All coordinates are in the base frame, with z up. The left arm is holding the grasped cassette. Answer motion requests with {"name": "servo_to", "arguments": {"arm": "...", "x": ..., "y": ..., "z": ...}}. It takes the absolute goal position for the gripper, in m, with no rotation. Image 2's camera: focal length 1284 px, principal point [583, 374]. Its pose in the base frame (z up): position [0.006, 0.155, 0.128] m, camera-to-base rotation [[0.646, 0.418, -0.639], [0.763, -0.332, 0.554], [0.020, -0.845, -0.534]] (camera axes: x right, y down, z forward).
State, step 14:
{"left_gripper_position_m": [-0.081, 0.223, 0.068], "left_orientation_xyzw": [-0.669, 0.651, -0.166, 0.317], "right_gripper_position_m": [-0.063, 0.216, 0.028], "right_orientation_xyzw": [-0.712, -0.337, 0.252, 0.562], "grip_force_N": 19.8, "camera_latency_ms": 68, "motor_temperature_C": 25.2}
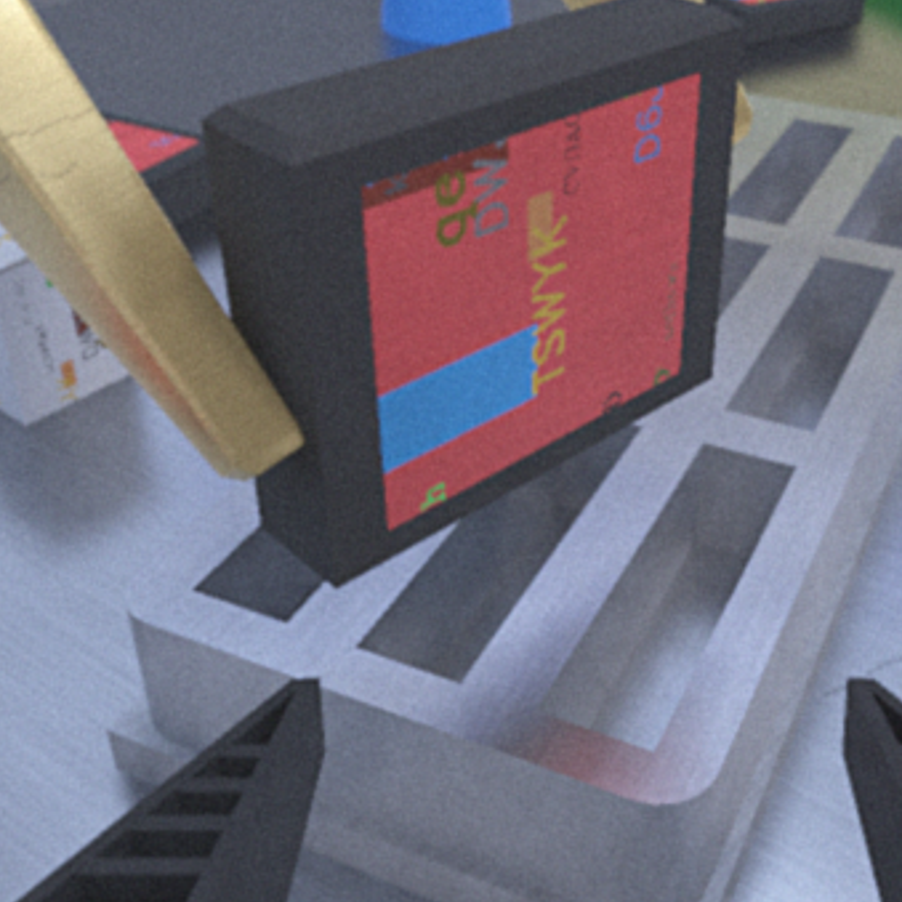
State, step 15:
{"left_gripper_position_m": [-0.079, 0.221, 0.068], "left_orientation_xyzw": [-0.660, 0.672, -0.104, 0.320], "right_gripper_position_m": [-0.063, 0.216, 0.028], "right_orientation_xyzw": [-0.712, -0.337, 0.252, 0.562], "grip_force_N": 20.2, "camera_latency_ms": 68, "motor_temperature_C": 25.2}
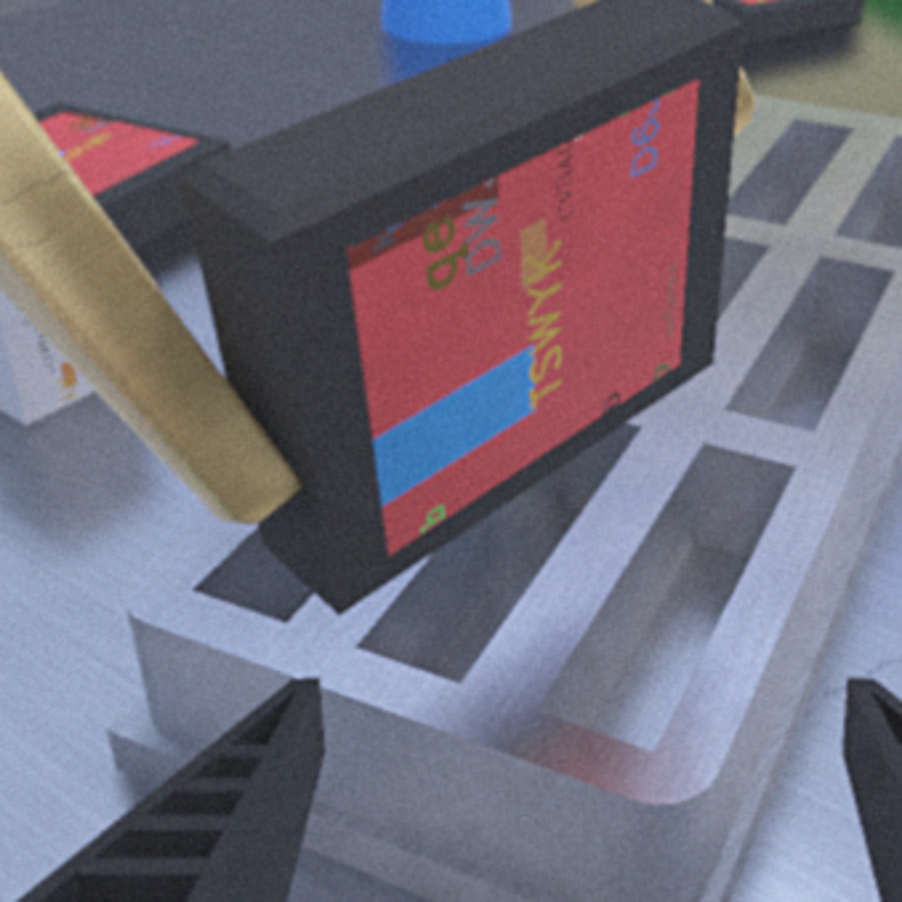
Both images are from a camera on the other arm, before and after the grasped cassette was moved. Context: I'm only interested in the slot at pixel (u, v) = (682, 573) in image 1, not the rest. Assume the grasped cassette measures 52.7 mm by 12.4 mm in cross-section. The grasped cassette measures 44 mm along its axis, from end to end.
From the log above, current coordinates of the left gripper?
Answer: [-0.079, 0.221, 0.068]
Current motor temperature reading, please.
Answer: 25.2 C
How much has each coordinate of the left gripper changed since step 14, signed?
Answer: [0.002, -0.002, 0.000]
